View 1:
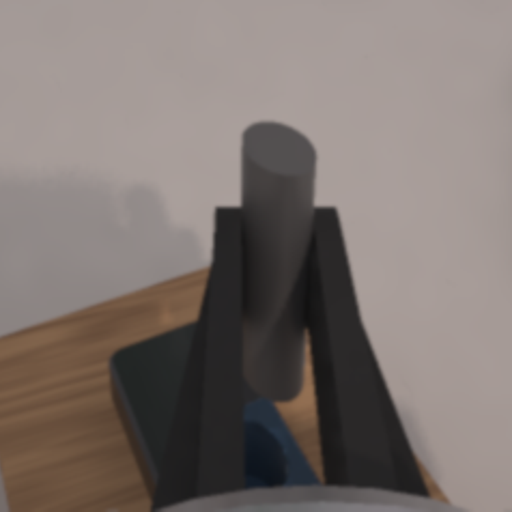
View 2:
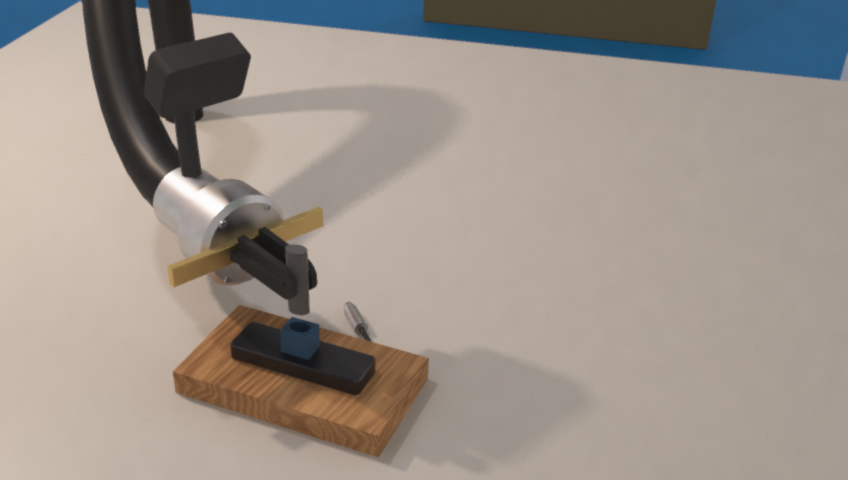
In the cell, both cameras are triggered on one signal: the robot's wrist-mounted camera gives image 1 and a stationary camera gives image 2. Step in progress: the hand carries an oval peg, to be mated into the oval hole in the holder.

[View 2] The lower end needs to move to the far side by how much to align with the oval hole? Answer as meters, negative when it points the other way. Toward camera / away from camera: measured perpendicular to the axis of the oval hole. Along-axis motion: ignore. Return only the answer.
0.0050

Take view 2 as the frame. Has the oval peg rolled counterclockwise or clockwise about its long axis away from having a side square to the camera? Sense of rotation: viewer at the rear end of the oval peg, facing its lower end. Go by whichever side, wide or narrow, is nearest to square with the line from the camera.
clockwise

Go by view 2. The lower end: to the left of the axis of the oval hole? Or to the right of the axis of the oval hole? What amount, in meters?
right, 0.0001 m

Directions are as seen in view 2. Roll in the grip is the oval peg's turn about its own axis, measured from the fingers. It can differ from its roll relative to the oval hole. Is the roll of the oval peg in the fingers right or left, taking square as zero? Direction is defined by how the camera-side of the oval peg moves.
right
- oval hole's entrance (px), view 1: [254, 455]
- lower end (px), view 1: [271, 367]
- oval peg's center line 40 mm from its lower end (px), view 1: [277, 178]
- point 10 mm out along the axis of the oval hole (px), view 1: [255, 416]
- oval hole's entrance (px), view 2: [299, 326]
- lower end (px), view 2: [299, 310]
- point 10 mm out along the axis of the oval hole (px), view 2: [299, 314]
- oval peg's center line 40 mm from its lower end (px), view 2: [296, 257]
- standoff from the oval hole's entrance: 0.0168 m
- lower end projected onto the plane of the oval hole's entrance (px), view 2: [300, 331]
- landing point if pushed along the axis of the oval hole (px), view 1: [269, 434]

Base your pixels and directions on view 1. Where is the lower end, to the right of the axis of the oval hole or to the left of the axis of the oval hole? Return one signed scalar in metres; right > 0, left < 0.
0.0025

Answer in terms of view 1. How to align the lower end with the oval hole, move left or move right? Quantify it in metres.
left, 0.0025 m
